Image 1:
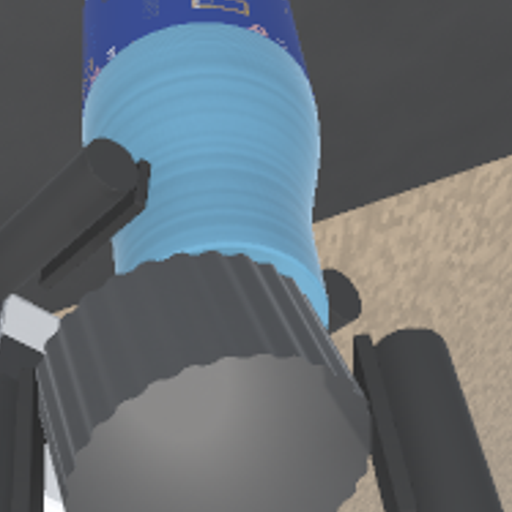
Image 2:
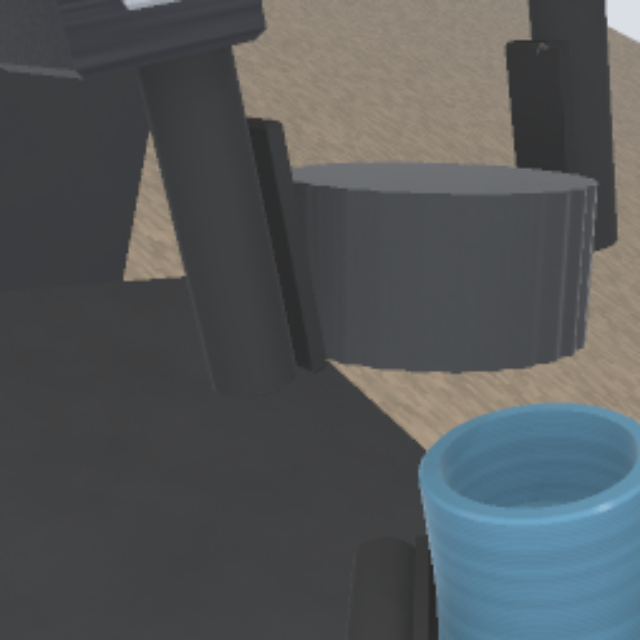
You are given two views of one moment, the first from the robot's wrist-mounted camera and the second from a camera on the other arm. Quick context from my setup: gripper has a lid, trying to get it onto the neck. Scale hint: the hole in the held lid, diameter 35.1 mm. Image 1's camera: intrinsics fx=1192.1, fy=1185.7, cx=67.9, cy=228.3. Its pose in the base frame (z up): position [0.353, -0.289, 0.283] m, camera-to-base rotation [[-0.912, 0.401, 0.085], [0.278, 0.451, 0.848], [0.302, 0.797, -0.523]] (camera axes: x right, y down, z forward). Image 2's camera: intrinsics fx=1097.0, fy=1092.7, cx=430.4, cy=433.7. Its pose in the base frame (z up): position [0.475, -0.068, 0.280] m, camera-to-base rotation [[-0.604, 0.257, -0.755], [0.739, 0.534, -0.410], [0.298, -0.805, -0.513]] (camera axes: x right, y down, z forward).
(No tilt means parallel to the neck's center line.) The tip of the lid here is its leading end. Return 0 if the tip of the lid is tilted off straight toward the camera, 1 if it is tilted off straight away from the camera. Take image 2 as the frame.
0
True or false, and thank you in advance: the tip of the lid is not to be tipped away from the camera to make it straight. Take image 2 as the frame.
False
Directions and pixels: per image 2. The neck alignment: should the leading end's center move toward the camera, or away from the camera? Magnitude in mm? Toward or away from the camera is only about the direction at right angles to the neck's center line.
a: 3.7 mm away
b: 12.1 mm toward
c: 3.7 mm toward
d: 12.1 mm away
c
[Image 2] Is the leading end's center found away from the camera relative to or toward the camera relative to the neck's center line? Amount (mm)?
Away, 3.7 mm
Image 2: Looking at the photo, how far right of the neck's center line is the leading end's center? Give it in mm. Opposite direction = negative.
-12.1
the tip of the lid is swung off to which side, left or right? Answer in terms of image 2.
left
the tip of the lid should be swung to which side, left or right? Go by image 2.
right
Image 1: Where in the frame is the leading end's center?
(177, 367)
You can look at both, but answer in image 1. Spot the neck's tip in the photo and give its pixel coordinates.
(222, 325)
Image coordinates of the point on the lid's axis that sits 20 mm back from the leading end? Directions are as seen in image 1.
(221, 473)
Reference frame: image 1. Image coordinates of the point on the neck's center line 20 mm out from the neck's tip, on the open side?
(233, 421)
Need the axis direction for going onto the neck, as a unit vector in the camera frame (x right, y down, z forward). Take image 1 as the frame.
[0.02, -0.63, 0.78]
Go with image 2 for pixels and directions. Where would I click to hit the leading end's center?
(431, 332)
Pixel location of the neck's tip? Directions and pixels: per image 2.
(537, 455)
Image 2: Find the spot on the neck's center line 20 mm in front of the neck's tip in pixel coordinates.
(523, 320)
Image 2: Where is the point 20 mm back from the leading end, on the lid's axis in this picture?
(436, 179)
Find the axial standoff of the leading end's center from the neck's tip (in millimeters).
18.5 mm
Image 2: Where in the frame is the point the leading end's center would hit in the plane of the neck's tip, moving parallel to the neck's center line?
(449, 453)
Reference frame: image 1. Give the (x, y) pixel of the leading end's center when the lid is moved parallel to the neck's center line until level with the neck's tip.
(171, 279)
